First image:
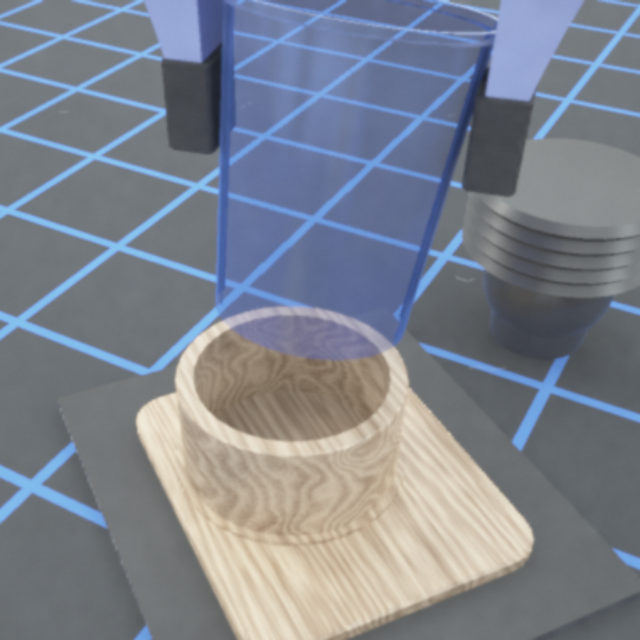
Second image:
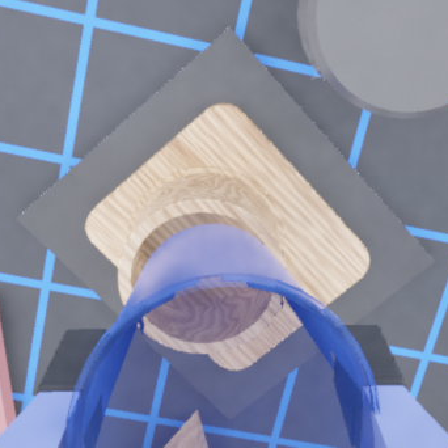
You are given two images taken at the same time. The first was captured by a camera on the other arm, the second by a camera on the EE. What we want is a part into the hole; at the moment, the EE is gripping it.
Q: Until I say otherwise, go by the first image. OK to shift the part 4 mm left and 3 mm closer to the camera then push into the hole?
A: Not yet. Tilt the part's tail end 7° left and 10° closer to the camera, pivoting on its tip. Then make that move, and slide it straight in.
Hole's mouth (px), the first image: (291, 372)
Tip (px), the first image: (310, 312)
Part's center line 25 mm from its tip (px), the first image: (327, 209)
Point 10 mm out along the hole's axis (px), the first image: (292, 340)
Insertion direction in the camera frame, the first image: [0.00, 0.74, 0.67]
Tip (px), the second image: (211, 296)
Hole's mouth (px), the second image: (203, 279)
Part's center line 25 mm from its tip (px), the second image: (215, 332)
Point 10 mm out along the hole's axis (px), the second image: (201, 296)
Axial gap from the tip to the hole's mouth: 16 mm
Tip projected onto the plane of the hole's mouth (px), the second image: (212, 269)
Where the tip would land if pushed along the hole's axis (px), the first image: (308, 366)
